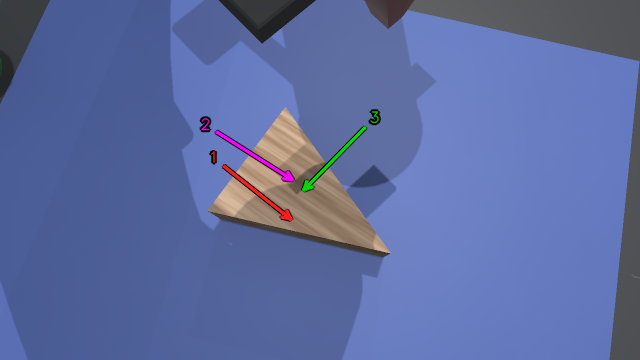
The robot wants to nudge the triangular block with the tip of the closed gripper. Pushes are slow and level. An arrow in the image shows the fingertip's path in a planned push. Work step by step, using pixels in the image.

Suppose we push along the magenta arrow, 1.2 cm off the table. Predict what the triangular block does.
Center of mass: (295, 193)
Path: (216, 132) to (292, 179)
Looking along the push, its line passes 0.7 cm left of the center of mass.
Pushing on the left turns it clockwise.
Answer: It slides, and turns clockwise by about 15° (seen from above).
